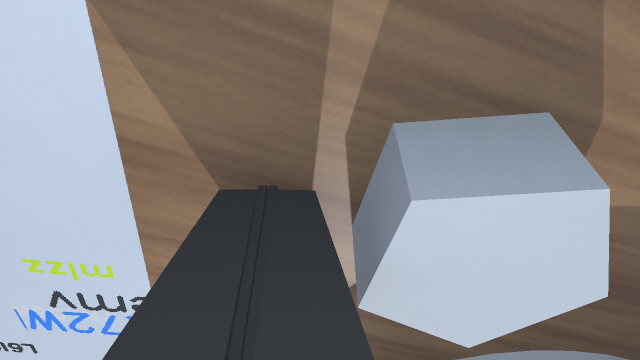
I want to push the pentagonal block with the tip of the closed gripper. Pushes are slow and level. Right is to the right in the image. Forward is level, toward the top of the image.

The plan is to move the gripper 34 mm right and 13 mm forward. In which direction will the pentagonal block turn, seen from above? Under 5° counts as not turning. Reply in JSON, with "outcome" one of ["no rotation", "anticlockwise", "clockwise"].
{"outcome": "clockwise"}

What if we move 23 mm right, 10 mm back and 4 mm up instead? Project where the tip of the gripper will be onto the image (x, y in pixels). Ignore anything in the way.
(378, 257)

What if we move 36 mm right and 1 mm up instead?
(450, 214)

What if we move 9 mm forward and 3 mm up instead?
(264, 186)
